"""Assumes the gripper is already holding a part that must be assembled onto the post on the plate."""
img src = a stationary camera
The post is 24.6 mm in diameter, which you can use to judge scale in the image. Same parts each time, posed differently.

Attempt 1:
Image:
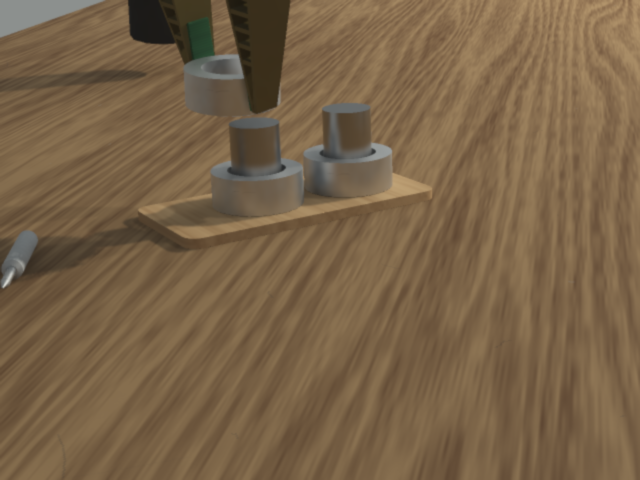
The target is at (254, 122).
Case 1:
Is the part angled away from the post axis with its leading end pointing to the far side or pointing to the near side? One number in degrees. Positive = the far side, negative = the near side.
5
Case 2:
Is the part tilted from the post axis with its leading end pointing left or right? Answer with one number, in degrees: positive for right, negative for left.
-1
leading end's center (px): (233, 102)
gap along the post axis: 12 mm

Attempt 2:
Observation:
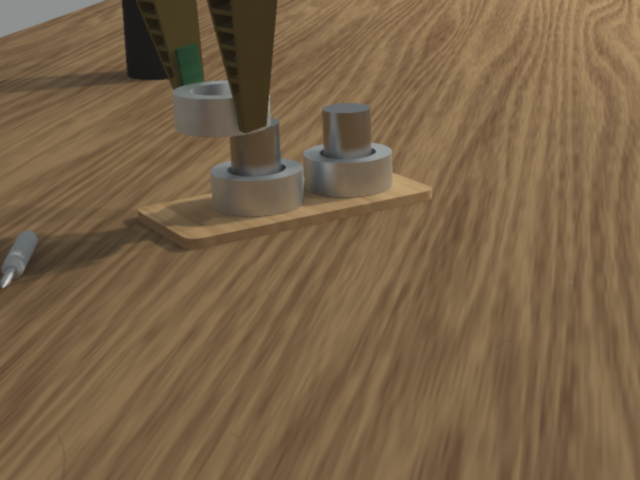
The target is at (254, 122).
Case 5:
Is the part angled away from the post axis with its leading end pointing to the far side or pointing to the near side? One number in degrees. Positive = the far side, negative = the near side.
0
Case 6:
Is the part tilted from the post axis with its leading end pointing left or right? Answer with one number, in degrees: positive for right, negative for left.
0
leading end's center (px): (223, 126)
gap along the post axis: 2 mm

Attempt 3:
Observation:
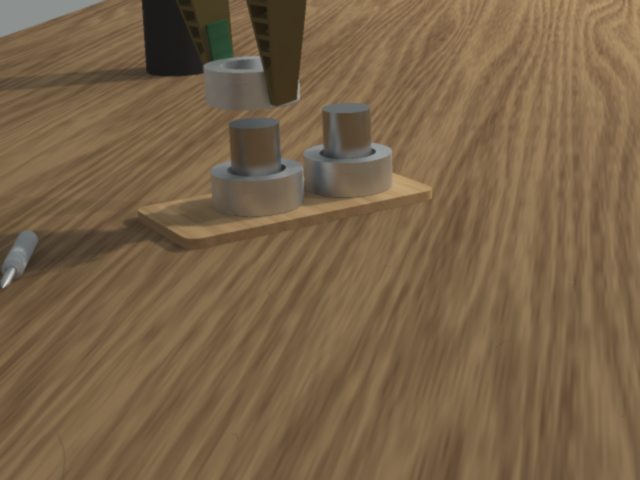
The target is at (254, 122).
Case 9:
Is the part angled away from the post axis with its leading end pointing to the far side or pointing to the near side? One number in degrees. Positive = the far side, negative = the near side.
0
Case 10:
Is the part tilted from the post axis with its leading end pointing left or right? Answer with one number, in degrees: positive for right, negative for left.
0
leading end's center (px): (252, 100)
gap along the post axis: 11 mm

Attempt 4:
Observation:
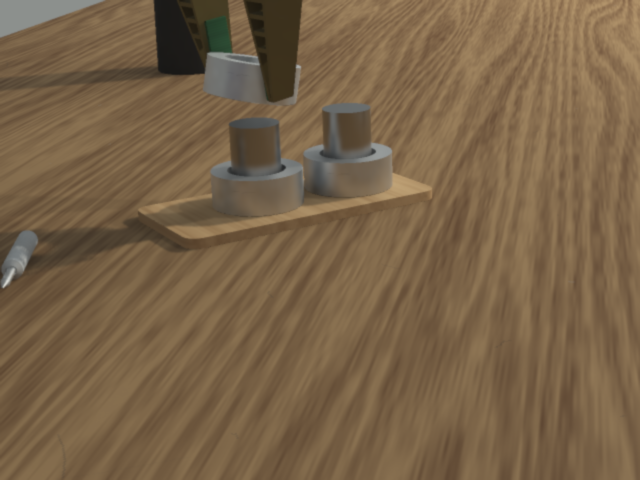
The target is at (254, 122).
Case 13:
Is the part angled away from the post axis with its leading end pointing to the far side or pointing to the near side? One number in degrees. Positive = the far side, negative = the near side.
-4
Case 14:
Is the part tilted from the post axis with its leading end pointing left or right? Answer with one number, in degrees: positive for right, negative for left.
-11
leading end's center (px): (249, 96)
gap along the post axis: 12 mm

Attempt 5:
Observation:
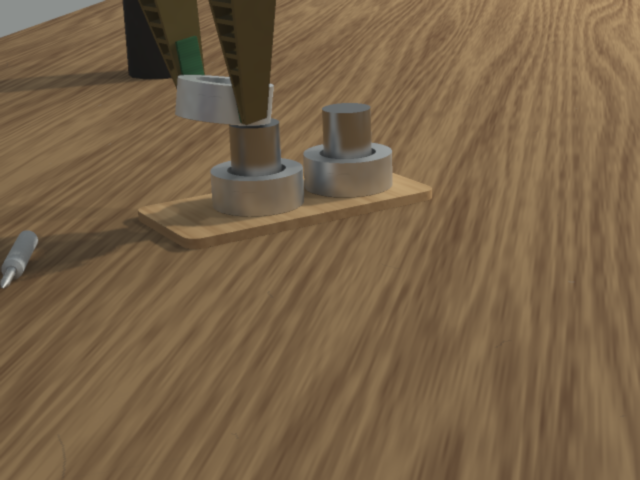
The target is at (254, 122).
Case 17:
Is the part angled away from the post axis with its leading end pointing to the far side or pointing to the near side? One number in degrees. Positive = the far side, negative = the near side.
-5
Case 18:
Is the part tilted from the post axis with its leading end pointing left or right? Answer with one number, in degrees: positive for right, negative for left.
-8
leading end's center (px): (222, 118)
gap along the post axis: 5 mm

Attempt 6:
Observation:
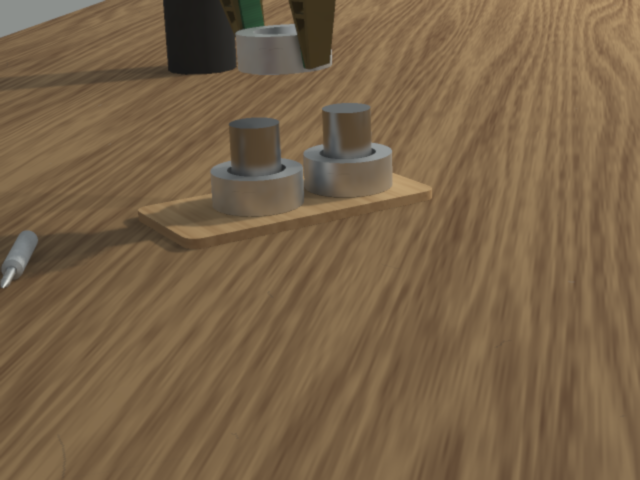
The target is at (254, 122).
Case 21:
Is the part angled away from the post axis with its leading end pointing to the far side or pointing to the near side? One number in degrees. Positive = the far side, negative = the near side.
-1
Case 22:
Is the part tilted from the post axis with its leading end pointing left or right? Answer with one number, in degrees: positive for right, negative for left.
1
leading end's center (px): (285, 67)
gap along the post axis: 26 mm

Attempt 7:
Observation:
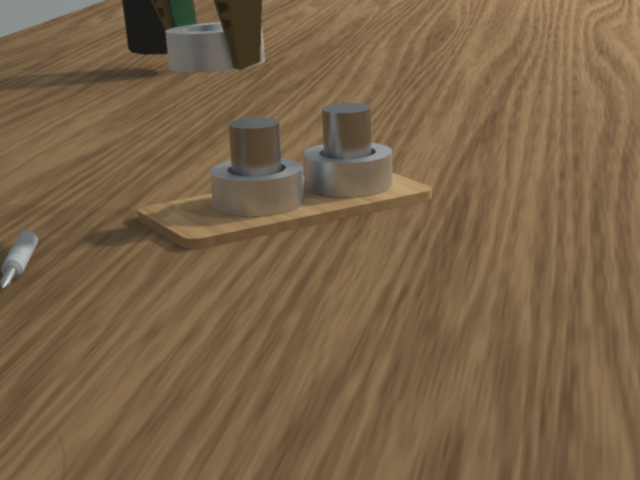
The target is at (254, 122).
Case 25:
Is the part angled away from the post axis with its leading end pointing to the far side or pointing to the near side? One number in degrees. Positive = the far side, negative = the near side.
-2
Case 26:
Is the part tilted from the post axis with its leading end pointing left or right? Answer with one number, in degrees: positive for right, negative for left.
2
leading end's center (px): (217, 65)
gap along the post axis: 29 mm

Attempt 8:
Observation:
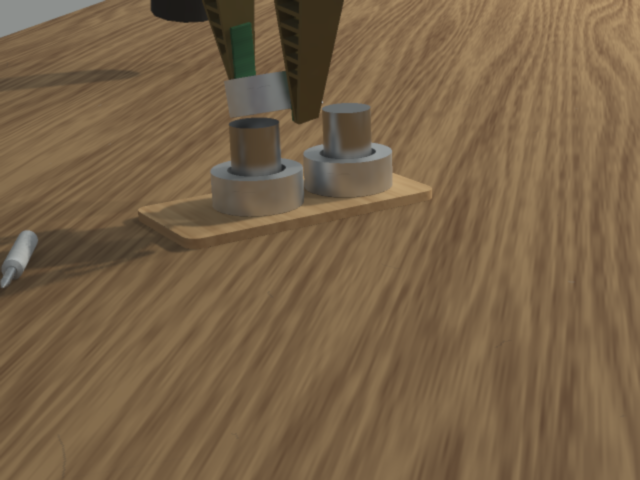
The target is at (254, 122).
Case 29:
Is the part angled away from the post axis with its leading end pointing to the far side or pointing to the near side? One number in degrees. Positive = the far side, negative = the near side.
-11
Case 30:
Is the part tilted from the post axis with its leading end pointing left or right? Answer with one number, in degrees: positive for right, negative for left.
6
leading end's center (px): (276, 110)
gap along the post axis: 6 mm
